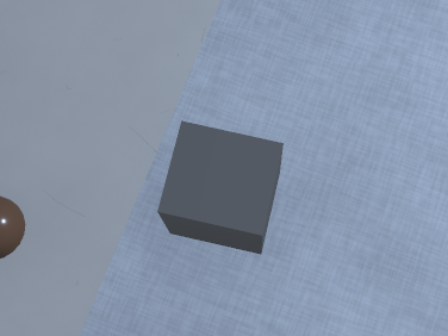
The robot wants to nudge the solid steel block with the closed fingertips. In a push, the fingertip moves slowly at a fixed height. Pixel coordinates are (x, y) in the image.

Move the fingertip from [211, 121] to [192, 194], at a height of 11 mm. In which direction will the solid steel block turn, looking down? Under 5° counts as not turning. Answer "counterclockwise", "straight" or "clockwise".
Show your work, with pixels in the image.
In the image, it goes mostly down.
The center of mass is at [223, 191]. Projected to the push's height, it's at [224, 199].
The push's line passes left of the center of mass.
Pushing down, left of the center of mass, turns it counterclockwise.
Answer: counterclockwise
